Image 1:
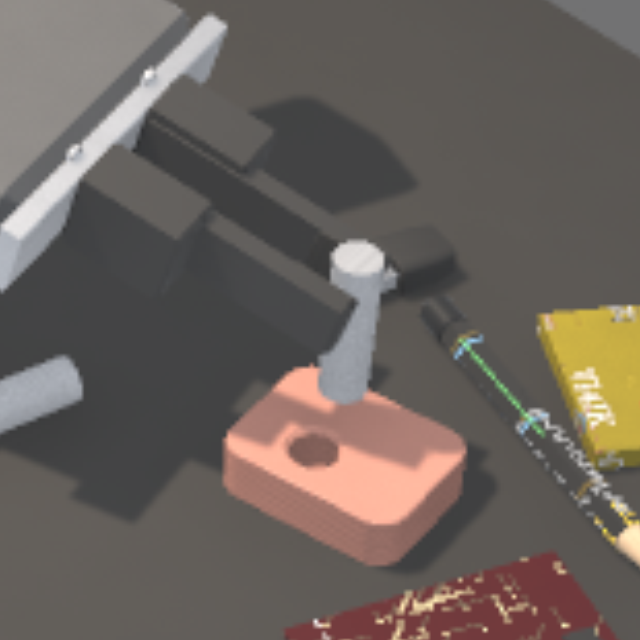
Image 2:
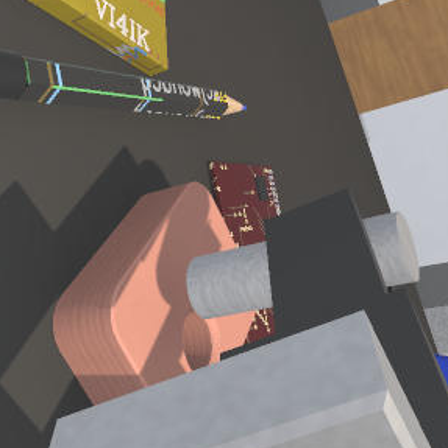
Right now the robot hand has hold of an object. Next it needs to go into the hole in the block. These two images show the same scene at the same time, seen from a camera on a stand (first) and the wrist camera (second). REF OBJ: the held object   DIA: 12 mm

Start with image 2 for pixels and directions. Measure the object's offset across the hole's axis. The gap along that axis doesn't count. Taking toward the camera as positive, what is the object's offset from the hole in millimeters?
10.2 mm
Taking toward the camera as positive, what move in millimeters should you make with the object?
-10.2 mm
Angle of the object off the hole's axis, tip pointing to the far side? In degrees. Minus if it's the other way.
-1.8
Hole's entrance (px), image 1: (314, 447)
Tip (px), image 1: (342, 386)
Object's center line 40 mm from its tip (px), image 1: (358, 260)
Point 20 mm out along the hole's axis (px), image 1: (319, 384)
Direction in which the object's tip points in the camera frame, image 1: [-0.05, 0.72, 0.69]
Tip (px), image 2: (202, 287)
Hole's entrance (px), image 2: (202, 341)
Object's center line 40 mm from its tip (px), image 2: (404, 246)
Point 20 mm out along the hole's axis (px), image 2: (288, 328)
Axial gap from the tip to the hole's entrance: 8.0 mm
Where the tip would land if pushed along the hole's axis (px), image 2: (169, 293)
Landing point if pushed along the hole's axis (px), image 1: (340, 411)
